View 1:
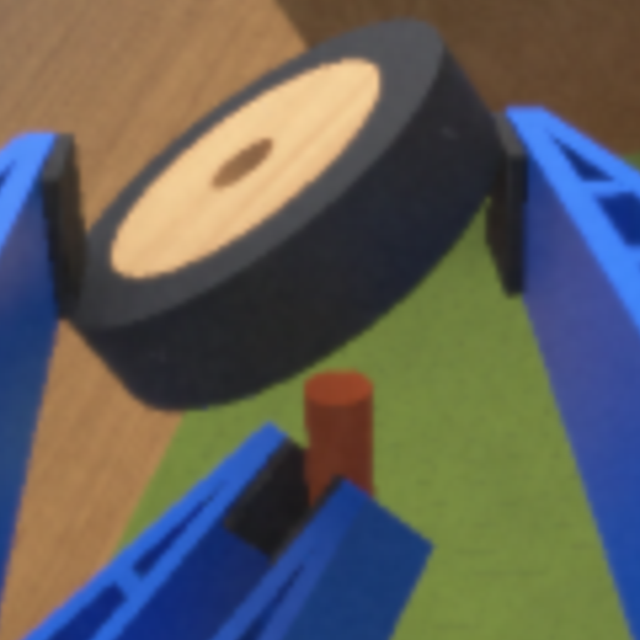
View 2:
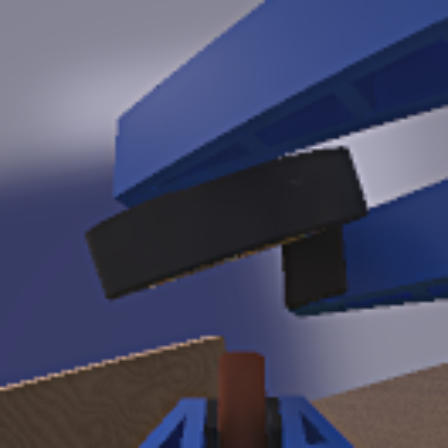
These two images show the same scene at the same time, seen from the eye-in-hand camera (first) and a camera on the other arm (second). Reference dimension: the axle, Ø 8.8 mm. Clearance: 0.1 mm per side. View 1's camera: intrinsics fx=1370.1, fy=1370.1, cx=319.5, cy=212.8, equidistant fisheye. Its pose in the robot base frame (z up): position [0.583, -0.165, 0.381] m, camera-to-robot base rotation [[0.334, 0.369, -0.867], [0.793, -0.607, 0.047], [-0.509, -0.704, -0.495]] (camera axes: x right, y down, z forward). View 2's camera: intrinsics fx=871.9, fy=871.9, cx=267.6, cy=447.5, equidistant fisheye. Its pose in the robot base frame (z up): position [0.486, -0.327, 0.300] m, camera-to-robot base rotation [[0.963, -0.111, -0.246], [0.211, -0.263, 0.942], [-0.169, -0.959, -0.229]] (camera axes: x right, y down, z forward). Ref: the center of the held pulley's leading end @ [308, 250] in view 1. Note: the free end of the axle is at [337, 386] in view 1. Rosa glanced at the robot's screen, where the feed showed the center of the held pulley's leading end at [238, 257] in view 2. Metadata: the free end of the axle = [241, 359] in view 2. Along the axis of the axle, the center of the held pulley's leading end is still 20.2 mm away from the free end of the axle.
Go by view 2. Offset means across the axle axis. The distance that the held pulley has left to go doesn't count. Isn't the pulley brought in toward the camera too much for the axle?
Yes

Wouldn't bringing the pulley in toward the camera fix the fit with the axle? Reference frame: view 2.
No

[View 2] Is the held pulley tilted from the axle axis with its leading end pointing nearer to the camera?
no

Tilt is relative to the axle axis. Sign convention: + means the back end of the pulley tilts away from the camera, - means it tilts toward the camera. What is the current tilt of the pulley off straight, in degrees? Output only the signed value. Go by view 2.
-27.8

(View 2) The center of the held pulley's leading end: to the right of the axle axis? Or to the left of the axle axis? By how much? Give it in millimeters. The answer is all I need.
0.0 mm

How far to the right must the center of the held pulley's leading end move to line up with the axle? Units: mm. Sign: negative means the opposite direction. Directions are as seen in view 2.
0.0

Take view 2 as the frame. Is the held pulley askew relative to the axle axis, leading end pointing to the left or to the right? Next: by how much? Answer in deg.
right, 16.4 degrees

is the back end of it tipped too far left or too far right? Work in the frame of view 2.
left
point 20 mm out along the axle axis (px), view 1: [332, 243]
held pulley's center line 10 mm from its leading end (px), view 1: [260, 187]
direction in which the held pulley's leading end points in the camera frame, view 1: [0.56, 0.74, 0.37]
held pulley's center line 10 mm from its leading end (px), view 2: [222, 209]
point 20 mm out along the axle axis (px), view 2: [238, 266]
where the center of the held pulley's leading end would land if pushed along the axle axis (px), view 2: [241, 352]
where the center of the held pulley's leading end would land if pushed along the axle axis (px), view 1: [315, 396]
